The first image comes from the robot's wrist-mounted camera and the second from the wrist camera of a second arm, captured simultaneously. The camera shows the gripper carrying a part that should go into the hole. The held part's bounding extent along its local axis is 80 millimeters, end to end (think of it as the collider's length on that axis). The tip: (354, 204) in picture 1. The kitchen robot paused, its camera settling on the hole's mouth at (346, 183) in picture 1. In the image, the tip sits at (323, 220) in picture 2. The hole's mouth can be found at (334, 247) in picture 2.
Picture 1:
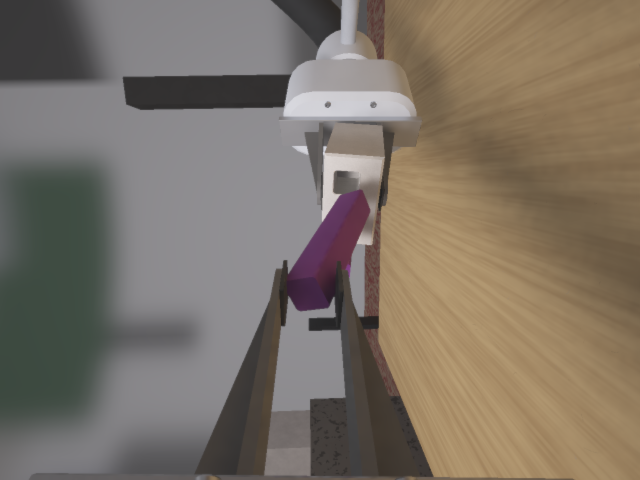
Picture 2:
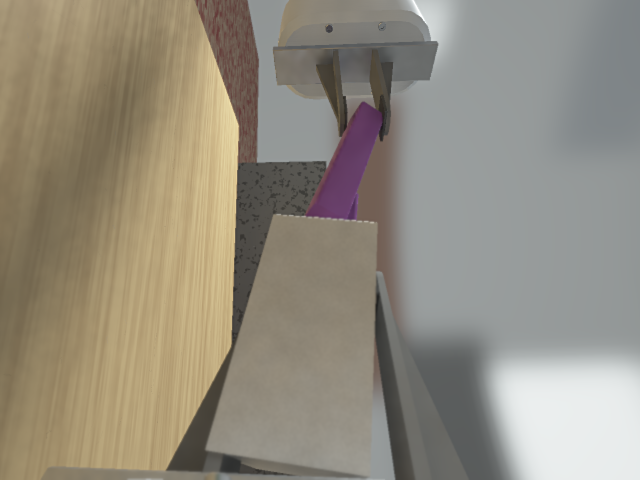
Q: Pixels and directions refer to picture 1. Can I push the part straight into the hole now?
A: No. Swing the part's back end 11° right, pivoting on its tip. Turn it 27° clockwise, as seen from its back end. Shift the part 6.5 mm left and 4.5 mm towards the camera. Then push it straight in.
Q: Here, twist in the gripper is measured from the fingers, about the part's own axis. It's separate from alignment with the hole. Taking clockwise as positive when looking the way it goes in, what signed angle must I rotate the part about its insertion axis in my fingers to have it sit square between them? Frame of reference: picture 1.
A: 27°
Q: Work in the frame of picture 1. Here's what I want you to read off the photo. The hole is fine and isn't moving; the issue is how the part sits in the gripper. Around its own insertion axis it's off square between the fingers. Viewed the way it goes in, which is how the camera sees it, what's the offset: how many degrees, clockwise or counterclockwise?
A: 27 degrees counterclockwise
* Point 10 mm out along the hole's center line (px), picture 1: (345, 190)
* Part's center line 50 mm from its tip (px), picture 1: (328, 251)
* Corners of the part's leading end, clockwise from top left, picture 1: (337, 195), (362, 188), (371, 212), (347, 218)
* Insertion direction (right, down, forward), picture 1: [0.14, -0.55, 0.82]
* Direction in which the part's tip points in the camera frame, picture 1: [0.32, -0.52, 0.79]
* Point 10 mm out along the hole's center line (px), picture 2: (337, 227)
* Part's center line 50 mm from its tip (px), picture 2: (353, 150)
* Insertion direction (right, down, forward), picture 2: [-0.13, 0.78, -0.61]
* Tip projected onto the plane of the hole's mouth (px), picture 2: (318, 253)
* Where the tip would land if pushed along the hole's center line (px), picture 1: (355, 191)
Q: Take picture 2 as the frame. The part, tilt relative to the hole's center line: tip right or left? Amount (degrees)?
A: Left, 11°
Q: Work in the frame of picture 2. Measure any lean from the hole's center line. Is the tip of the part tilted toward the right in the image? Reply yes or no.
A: no
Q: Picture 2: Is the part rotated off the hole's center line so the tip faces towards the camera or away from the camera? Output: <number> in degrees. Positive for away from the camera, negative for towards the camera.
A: +1
